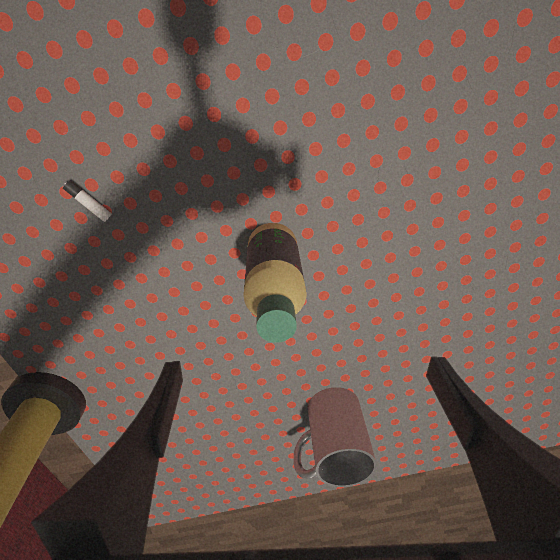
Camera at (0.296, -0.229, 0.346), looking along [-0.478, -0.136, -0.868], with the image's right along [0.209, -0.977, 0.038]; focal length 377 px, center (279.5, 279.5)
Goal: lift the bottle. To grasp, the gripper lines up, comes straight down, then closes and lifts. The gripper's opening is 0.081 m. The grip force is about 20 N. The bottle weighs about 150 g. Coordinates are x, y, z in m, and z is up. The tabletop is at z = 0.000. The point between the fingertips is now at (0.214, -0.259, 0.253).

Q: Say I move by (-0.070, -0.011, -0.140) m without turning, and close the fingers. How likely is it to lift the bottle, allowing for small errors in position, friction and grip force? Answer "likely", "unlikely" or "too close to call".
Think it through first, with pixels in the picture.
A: Open fingertips: (224, 308) and (333, 307)
Their height above the table: 0.113 m
Way in: clear.
The fingers overlap it by 0.022 m from their tips.
Width at the pads: 0.027 m
Once gripped, the pads press on it head-on.
Weight: about 150 g
Center of mass: (273, 273), 0.001 m horizontally from the middle of where it's gripped
The pads can hold that.
Answer: likely

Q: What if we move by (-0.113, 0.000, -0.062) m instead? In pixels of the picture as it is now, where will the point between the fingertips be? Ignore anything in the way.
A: (251, 432)

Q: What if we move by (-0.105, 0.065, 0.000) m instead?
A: (103, 526)

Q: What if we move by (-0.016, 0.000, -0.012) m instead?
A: (292, 378)

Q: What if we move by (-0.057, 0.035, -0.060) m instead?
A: (204, 360)

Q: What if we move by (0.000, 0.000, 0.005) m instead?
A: (308, 379)

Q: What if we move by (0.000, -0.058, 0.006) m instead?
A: (475, 402)

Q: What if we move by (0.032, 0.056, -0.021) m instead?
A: (152, 224)

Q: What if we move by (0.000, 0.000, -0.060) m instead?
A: (293, 278)
